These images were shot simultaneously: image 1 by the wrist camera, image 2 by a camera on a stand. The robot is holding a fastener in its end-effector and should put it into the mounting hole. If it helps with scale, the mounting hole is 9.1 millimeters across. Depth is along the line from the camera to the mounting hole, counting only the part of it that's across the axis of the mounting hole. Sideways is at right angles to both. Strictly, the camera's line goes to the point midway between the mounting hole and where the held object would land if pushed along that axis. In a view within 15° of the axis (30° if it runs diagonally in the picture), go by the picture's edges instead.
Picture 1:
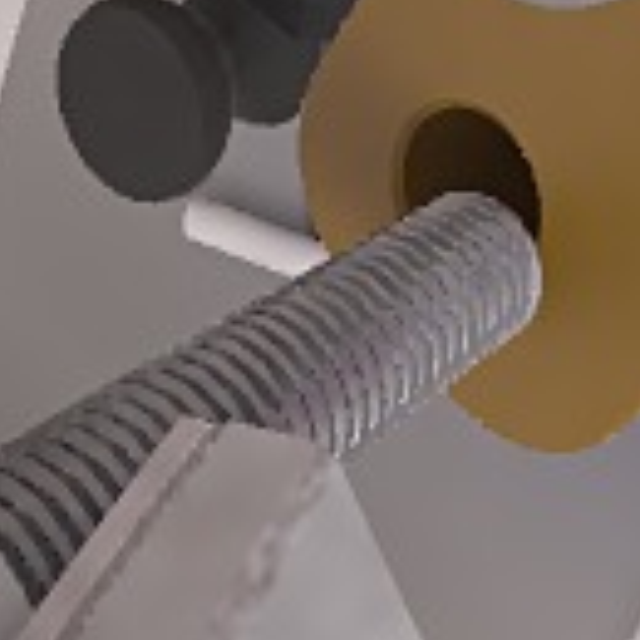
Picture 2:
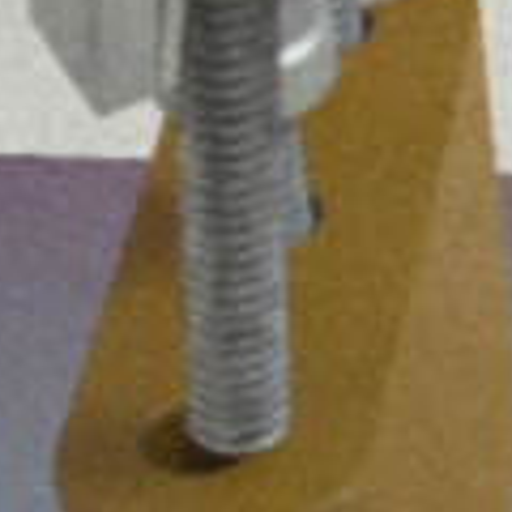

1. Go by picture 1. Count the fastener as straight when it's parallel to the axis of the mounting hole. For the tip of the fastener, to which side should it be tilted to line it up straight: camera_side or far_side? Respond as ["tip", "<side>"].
["tip", "camera_side"]

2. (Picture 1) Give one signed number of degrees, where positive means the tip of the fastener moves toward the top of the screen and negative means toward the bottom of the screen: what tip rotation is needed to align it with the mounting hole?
-3

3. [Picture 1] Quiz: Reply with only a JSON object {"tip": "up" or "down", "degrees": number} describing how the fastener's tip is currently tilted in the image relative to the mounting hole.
{"tip": "up", "degrees": 3}
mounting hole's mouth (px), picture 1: (464, 196)
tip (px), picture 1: (479, 263)
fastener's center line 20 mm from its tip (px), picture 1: (286, 392)
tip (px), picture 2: (237, 425)
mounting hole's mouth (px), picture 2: (201, 433)
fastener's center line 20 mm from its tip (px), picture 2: (231, 205)
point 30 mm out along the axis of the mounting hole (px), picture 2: (147, 114)
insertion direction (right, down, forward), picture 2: [0.11, 0.76, 0.64]
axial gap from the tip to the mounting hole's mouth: 1.8 mm
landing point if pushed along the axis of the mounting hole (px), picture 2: (240, 443)
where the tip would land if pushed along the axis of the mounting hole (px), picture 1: (496, 255)

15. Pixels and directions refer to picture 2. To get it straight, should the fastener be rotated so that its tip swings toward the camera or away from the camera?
Away from the camera

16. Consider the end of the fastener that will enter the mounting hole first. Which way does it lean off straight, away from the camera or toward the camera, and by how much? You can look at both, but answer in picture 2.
Toward the camera, 2°
